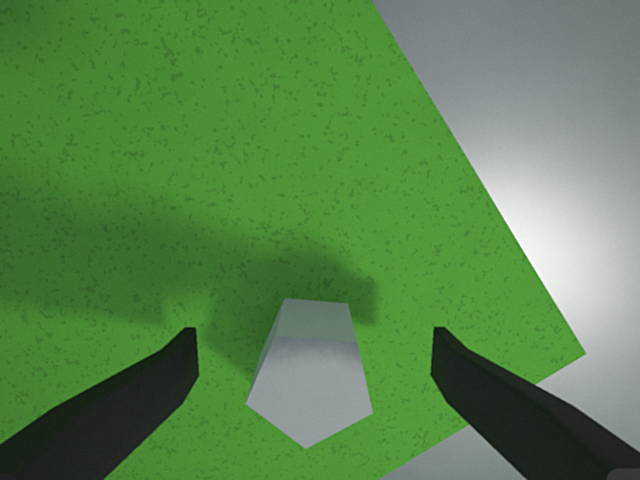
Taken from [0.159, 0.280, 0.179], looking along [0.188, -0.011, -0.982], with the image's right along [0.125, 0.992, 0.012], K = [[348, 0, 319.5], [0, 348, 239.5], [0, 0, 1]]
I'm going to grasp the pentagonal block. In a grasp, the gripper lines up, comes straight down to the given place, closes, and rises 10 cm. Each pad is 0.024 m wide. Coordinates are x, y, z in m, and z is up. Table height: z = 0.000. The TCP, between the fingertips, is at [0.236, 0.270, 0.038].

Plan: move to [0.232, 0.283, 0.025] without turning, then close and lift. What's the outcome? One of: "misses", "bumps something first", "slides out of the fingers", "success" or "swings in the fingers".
success

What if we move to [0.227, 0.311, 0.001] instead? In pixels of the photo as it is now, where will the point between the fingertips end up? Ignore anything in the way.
[388, 293]

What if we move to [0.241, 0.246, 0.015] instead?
[269, 344]

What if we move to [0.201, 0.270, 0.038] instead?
[304, 276]

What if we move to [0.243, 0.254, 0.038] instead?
[281, 370]
